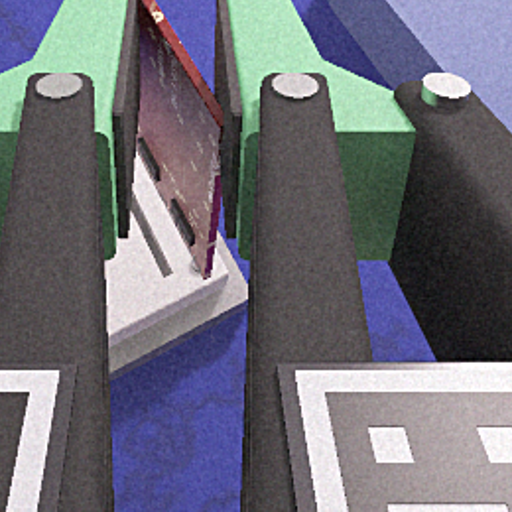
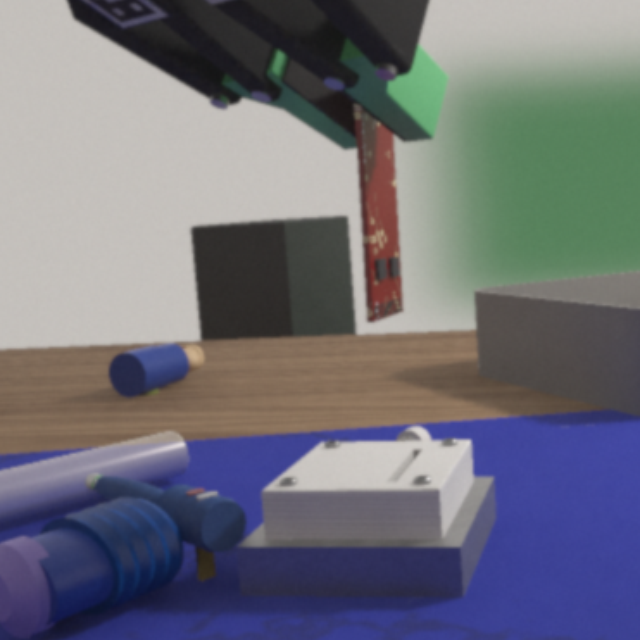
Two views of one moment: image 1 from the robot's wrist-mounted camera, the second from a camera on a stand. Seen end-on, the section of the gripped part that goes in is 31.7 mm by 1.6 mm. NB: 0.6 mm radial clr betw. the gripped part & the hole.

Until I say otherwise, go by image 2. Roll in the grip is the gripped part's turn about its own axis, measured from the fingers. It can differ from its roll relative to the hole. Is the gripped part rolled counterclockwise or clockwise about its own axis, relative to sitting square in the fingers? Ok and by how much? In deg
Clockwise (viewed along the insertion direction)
counterclockwise, 27°
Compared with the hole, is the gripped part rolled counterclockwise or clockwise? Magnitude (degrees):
0°
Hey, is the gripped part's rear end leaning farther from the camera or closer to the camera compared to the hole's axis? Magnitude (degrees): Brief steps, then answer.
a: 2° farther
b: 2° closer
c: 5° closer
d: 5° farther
If it were straight, the gripped part would be seen about 84° from end-on
It's seen about 86° from end-on
Its rear end leans 86 - 84 = 2° farther from the camera, so its lower end points closer to the camera
Final answer: a
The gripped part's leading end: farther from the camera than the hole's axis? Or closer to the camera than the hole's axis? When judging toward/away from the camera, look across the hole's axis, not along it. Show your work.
Image 2: lower end at (386, 317), hole at (405, 464)
Image 1: lower end at (170, 208), hole at (140, 218)
Let g be the gap along the axis, d the offset away from image 2's camera, and s the offset to the right in image 2
s ≈ -2.4 mm
In image 2 it looks 37.6 mm out along the axis: 0.97 g + 0.26 d = 37.6
In image 1 it looks 1.4 mm out along the axis: 0.32 g + 0.78 d + 0.54 s = 1.4
Solving: g = 42.5 mm, d = -14.0 mm
Final answer: closer
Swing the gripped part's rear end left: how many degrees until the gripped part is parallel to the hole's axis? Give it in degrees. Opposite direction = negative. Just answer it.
1
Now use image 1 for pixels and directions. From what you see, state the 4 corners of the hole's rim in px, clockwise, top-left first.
(110, 168), (120, 164), (173, 273), (163, 278)
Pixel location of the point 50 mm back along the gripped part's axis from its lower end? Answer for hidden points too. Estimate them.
(167, 77)
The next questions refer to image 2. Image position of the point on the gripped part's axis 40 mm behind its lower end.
(377, 158)
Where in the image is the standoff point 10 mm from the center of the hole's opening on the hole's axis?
(403, 429)
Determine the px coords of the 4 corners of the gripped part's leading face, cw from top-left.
(367, 323), (397, 312), (403, 311), (373, 322)
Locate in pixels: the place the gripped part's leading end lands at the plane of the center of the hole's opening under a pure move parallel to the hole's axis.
(397, 479)
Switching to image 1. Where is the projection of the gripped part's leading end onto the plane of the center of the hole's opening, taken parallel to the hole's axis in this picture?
(169, 266)
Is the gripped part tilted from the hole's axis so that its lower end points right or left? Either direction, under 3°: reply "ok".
ok
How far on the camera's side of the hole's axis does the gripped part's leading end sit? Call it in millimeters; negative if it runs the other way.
12.7
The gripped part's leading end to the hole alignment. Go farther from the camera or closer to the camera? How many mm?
farther, 12.7 mm
